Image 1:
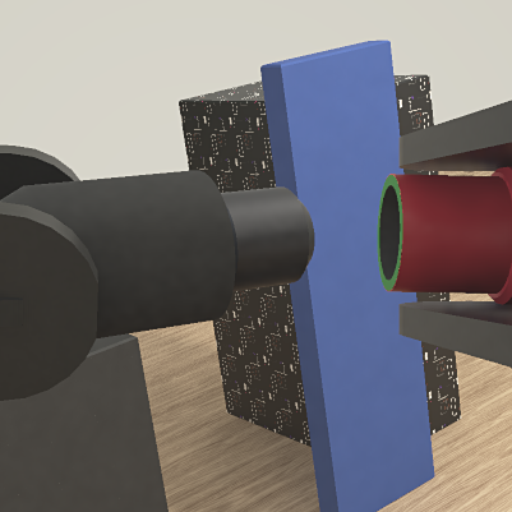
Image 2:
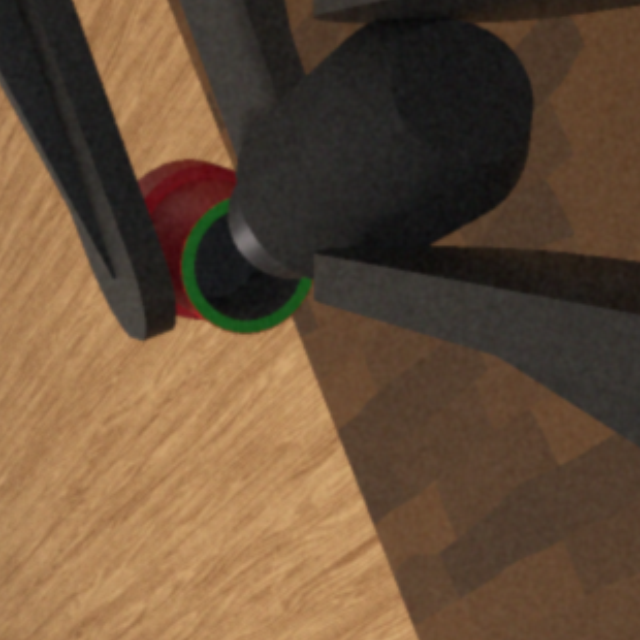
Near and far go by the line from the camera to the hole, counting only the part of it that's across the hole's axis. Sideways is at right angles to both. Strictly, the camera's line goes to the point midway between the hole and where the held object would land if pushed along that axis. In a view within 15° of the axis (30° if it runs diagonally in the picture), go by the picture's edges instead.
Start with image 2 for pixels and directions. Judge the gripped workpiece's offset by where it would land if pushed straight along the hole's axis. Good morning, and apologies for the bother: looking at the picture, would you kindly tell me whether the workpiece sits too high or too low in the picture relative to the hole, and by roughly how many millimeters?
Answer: Too high, by 5.4 mm
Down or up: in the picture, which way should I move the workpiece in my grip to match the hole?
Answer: down
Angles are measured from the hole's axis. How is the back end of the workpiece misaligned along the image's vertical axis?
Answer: Tilted up
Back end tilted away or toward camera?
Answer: toward
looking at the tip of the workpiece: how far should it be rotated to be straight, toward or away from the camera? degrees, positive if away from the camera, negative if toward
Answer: -9°
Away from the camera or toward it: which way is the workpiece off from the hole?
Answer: toward
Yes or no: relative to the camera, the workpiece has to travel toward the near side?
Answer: No
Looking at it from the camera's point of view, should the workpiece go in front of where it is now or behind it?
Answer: behind
